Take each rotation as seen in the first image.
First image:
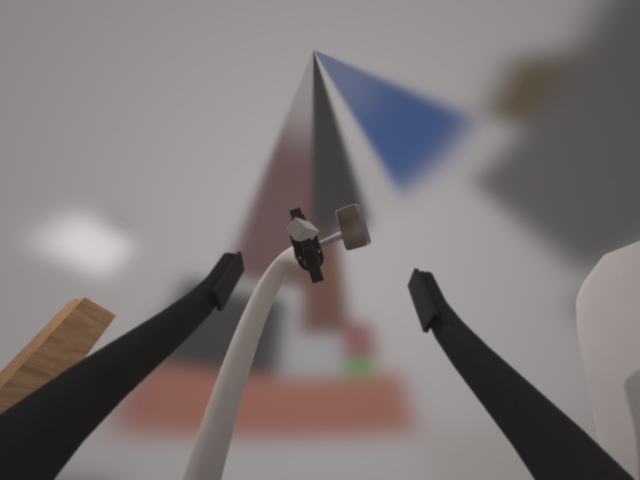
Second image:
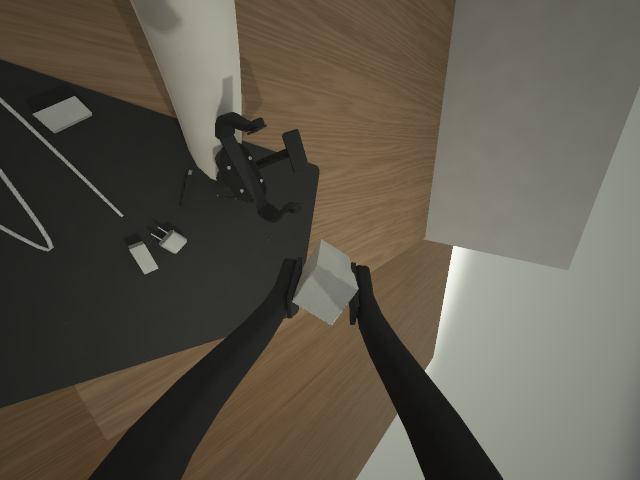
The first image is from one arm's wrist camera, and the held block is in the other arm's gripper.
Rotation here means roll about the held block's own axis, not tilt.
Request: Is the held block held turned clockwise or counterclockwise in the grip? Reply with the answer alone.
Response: counterclockwise
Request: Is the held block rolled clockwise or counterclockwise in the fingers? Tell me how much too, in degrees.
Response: counterclockwise, 27.8°
